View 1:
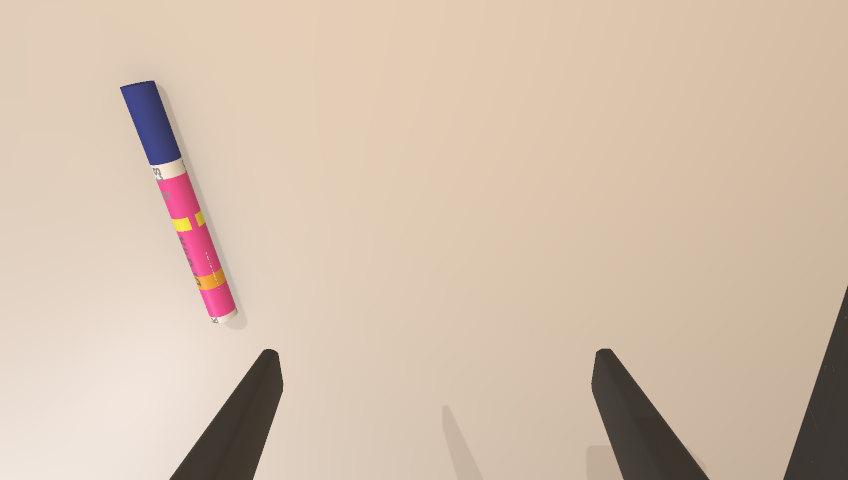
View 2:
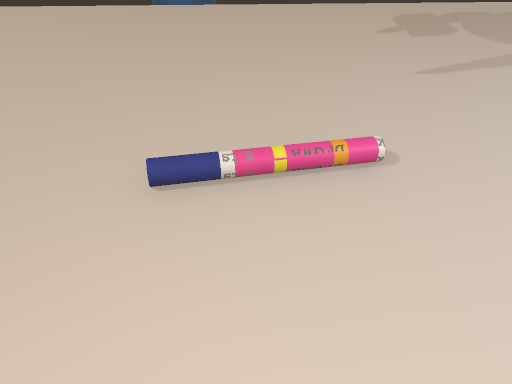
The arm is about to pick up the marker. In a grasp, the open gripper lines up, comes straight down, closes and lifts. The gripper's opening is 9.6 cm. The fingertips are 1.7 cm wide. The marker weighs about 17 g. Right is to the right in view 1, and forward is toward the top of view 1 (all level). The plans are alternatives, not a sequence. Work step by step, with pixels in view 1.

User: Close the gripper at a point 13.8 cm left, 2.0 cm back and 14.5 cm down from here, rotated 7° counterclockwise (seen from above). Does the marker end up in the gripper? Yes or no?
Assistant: Open fingertips: (114, 238) and (275, 219)
Their height above the table: 0.5 cm
Way in: clear.
The fingers overlap it by 1.1 cm from their tips.
Width at the pads: 1.5 cm
Once gripped, the pads press on it head-on.
Weight: about 17 g
Center of mass: (185, 210), 1.3 cm horizontally from the middle of where it's gripped
The pads can hold that.
Answer: Yes

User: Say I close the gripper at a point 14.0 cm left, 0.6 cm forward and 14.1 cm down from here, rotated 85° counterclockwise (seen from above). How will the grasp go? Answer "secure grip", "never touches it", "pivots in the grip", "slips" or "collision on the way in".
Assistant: Open fingertips: (188, 265) and (165, 99)
Their height above the table: 0.9 cm
Way in: a finger hits the marker at (195, 272).
Answer: collision on the way in

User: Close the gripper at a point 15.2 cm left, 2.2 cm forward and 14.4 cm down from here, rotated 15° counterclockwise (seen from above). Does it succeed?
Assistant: Open fingertips: (75, 181) and (235, 135)
Their height above the table: 0.6 cm
Way in: clear.
The fingers overlap it by 1.0 cm from their tips.
Width at the pads: 1.6 cm
Once gripped, the pads press on it head-on.
Weight: about 17 g
Center of mass: (185, 210), 3.1 cm horizontally from the middle of where it's gripped
The pads can hold that.
Answer: Yes.
